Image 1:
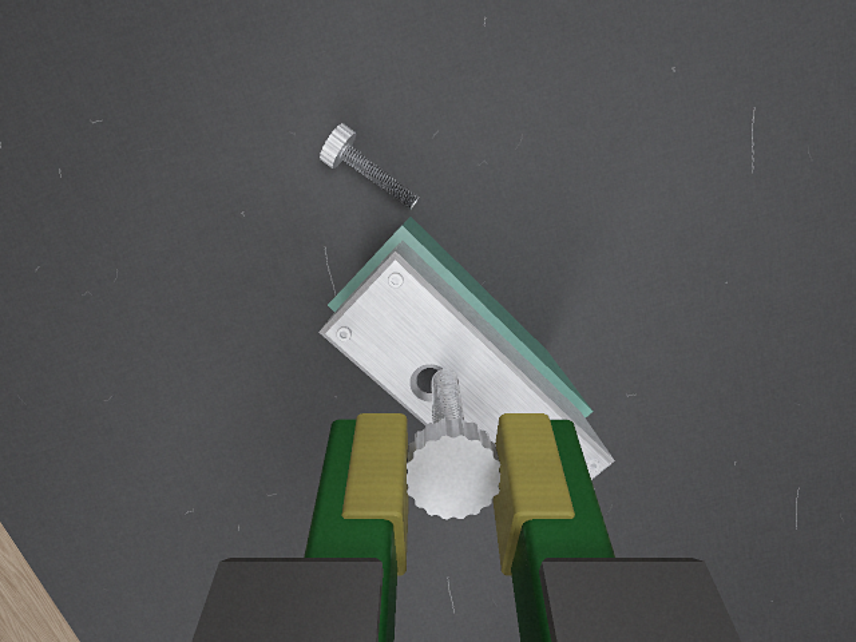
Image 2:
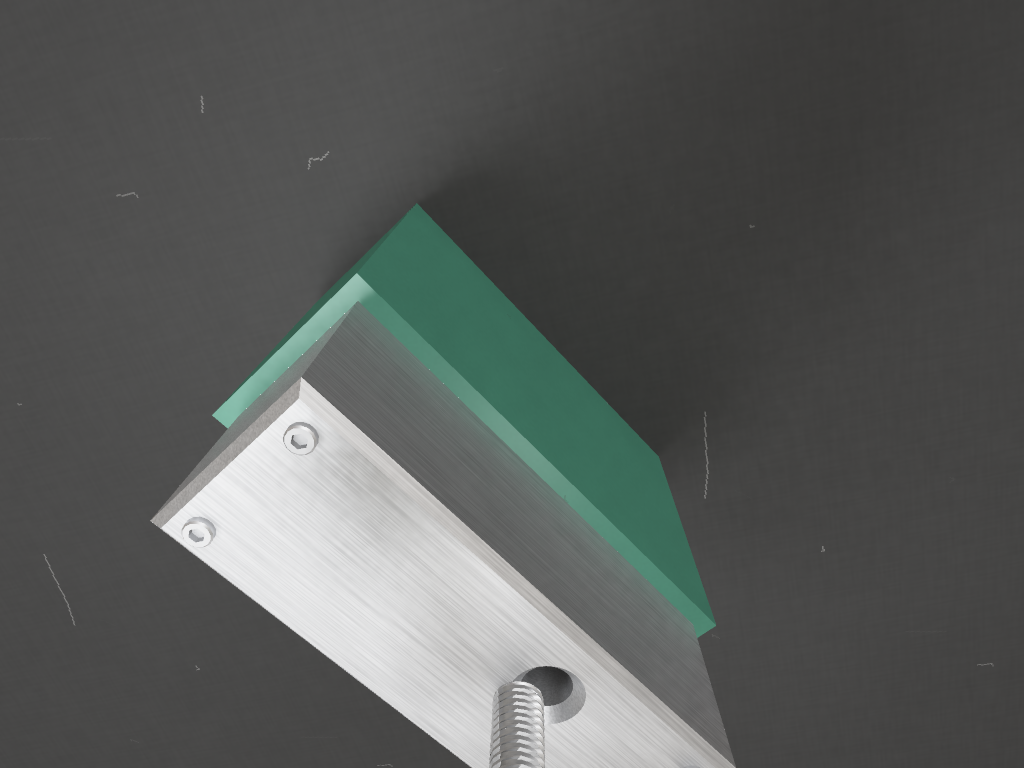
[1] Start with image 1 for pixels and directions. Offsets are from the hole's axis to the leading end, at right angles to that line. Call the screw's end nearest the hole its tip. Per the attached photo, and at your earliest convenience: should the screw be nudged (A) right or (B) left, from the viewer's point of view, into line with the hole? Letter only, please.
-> B
